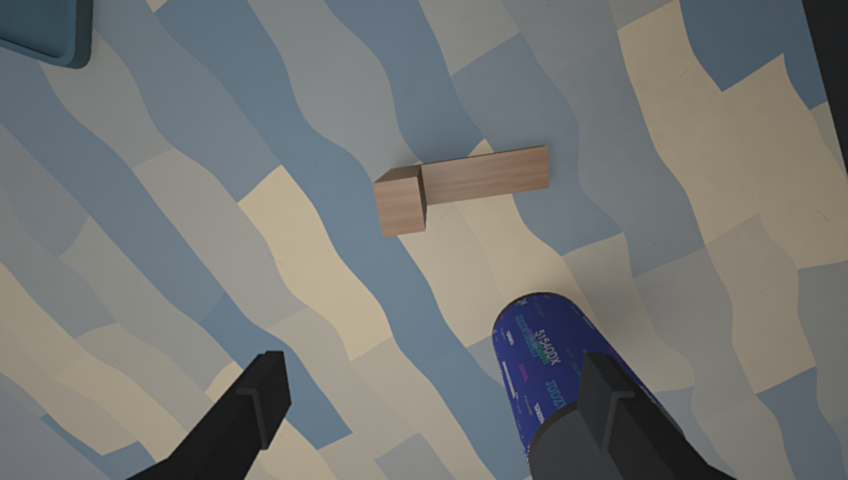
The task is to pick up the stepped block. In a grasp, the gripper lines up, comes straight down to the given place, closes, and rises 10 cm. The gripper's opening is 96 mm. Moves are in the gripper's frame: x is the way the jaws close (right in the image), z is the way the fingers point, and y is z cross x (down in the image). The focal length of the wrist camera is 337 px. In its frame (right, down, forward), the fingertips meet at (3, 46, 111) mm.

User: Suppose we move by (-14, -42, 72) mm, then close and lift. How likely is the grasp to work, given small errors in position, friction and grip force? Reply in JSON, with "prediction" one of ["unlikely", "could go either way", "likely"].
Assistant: {"prediction": "could go either way"}

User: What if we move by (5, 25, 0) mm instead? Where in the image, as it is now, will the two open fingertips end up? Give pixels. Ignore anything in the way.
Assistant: (312, 437) and (586, 440)

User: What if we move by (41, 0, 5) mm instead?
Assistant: (412, 368) and (696, 369)

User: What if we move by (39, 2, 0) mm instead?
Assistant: (405, 382) and (700, 384)
